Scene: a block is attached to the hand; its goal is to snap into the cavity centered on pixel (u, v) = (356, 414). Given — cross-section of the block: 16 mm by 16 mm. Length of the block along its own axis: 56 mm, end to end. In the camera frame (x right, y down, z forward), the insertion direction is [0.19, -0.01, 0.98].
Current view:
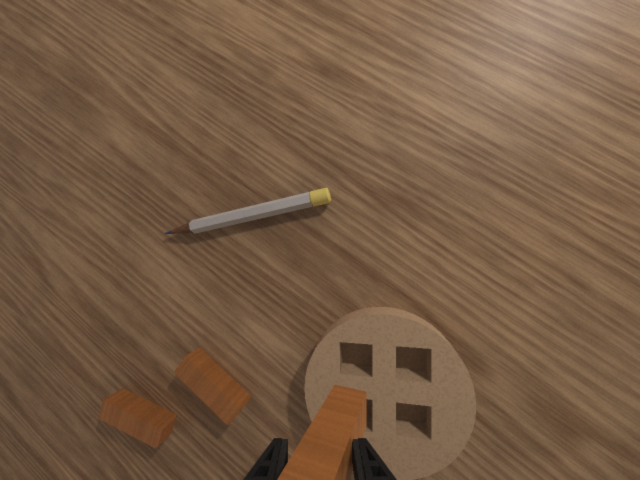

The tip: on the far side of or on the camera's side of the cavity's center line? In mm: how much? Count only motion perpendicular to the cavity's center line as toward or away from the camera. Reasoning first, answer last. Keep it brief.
Tip at [350, 403], cavity at [356, 414]
Gap along the axis ≈ 37.0 mm
Pushed straight in, it lands at [354, 365]
Its miss has a component of 47.2 px towards the camera
Scale that way ≈ 1.57 px/mm
Offset = 47.2 / 1.57 = 30.1 mm
So: Camera's side, 30.1 mm
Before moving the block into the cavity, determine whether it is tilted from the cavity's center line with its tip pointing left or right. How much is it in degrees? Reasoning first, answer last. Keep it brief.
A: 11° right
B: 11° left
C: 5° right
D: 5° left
Tip at [350, 403]
30 mm back along its center line: [329, 451]
If it were straight, that would be at [344, 454]
The difference has a component of 15.8 px left
At about 2.72 px/mm, that's 15.8 / 2.72 = 5.8 mm
Its back end leans asin(5.8 / 30) = 11° that way, so its tip points right
So: A
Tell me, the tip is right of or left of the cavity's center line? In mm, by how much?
Left, 3.4 mm
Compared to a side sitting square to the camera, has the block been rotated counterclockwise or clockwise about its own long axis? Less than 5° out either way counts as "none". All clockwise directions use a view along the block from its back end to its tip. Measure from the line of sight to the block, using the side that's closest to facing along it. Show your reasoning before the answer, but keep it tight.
Across its tip, its midline runs from [336, 399] to [365, 406]
Square to the camera, that would run from [337, 394] to [364, 412]
So it's rolled about 22° counterclockwise
So: Counterclockwise
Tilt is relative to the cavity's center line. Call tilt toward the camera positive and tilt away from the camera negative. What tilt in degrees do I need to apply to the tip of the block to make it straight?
-2°
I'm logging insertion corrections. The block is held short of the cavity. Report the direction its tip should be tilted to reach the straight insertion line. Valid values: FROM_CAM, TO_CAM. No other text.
FROM_CAM
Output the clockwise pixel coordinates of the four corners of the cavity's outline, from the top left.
[339, 396], [372, 399], [372, 432], [340, 427]
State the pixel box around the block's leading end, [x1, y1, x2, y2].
[336, 385, 365, 421]
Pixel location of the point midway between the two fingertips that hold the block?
[319, 449]
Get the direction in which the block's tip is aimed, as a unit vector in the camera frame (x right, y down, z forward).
[0.38, -0.02, 0.93]
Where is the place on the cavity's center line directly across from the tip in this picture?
[352, 465]
